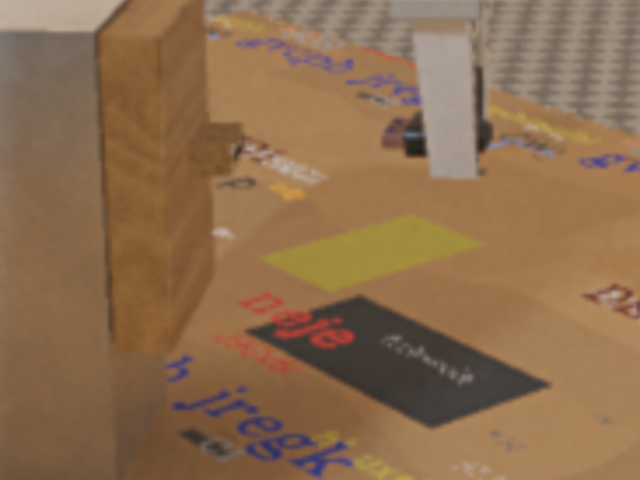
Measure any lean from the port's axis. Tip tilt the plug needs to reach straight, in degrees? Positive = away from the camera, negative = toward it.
-7°
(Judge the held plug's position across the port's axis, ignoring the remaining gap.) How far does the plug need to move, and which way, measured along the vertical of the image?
5.4 mm toward the bottom
